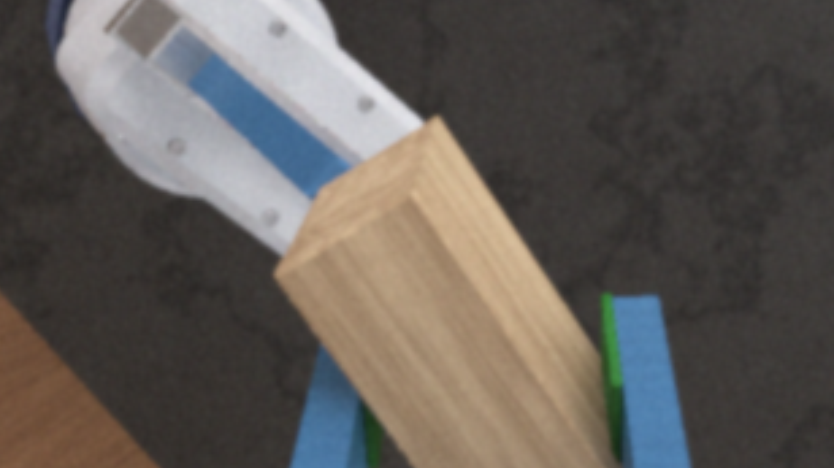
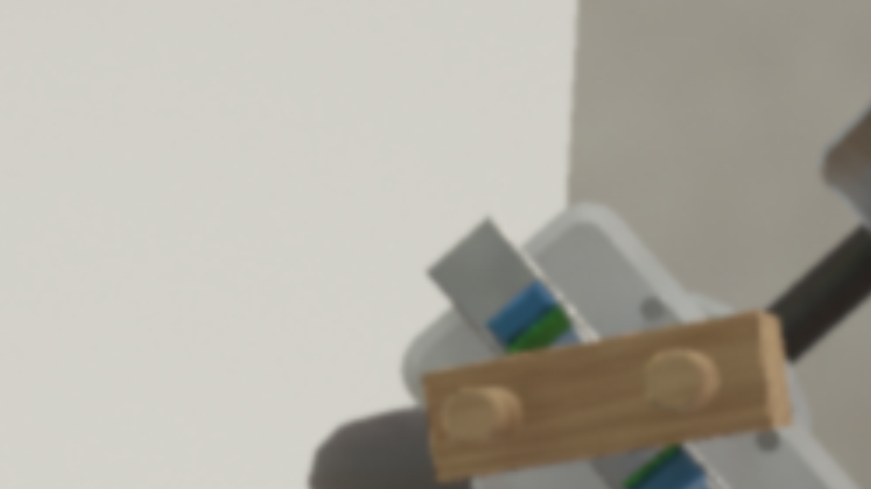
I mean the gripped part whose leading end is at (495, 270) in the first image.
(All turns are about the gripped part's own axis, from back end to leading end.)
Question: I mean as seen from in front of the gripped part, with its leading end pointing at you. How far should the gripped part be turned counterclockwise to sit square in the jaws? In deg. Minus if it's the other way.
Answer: 31

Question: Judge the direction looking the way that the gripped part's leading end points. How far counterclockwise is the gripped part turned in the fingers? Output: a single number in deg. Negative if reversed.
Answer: 31

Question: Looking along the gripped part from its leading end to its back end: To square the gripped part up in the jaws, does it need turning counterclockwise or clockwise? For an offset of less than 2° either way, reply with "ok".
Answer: counterclockwise

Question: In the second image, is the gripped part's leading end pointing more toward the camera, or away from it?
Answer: toward
